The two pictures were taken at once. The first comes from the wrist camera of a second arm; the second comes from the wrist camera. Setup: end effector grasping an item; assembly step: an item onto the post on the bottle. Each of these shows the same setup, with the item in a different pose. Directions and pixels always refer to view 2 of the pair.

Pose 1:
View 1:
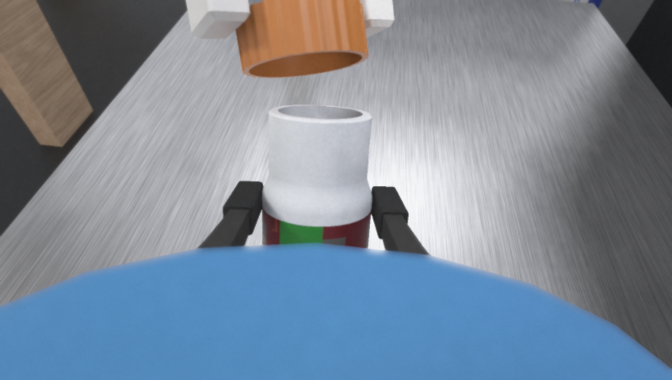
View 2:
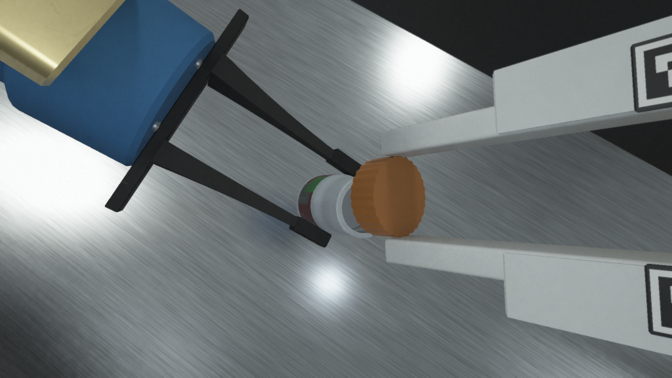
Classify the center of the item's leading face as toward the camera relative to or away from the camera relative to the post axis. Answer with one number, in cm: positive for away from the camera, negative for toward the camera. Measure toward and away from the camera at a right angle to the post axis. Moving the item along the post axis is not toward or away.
-0.08

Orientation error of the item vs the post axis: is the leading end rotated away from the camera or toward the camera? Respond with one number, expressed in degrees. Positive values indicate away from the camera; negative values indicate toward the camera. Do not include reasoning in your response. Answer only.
-15

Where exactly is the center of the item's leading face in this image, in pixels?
(378, 197)

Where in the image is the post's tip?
(364, 207)

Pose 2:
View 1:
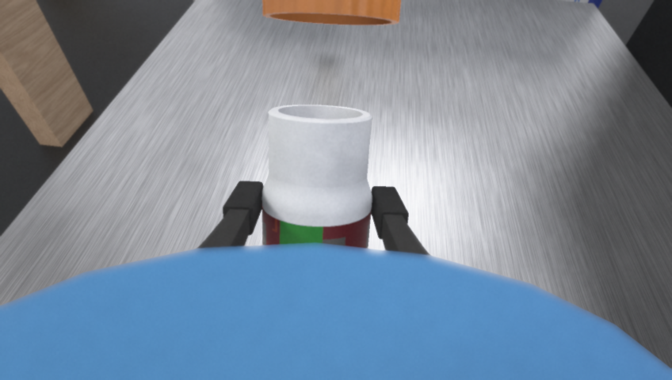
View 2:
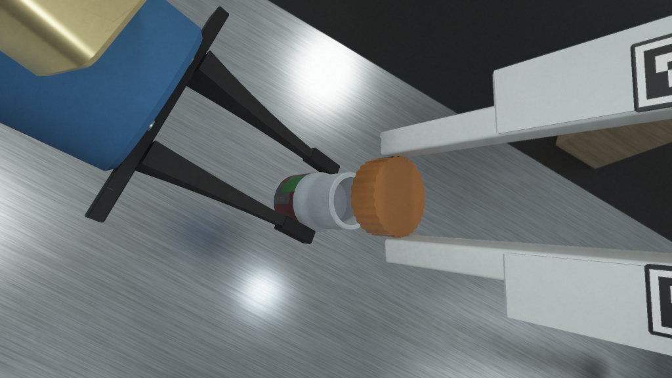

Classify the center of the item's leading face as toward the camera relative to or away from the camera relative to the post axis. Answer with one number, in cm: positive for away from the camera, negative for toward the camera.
-0.72

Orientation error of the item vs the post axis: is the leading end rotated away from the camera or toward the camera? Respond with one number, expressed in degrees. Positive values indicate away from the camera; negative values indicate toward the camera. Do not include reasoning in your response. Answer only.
-1

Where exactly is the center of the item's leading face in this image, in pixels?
(378, 197)

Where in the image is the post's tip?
(351, 201)

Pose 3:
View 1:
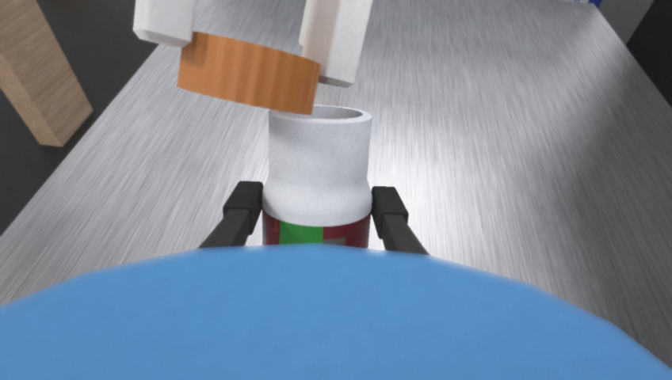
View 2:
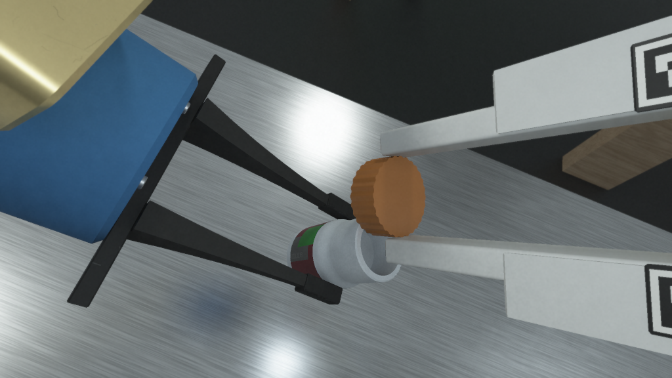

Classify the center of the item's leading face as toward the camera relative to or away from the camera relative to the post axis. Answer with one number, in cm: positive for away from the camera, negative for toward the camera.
0.25

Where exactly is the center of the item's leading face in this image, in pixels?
(378, 197)

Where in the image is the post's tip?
(381, 247)
